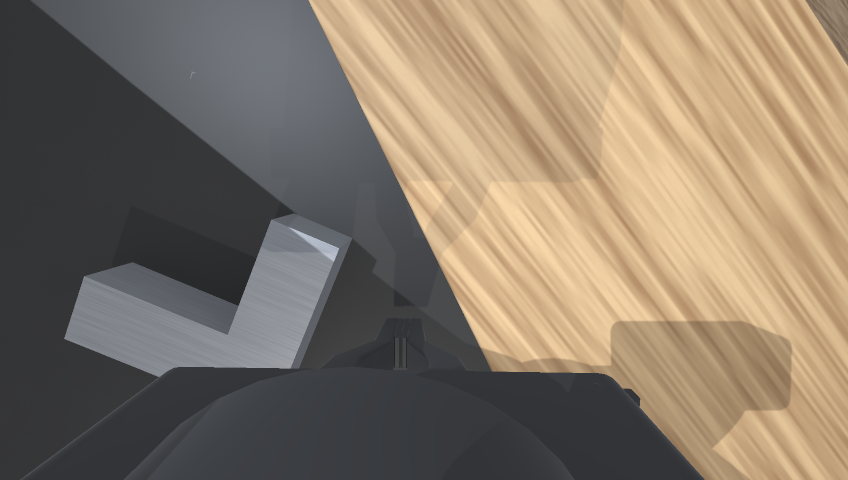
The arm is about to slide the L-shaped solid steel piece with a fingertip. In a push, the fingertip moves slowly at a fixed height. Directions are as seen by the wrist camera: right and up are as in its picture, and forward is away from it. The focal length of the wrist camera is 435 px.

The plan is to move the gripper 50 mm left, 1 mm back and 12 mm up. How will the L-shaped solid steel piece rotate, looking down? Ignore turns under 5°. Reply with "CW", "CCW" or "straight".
CCW

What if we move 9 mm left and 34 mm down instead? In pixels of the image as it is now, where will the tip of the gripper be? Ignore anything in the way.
(382, 419)

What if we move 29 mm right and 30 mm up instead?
(476, 258)

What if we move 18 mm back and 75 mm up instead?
(401, 133)
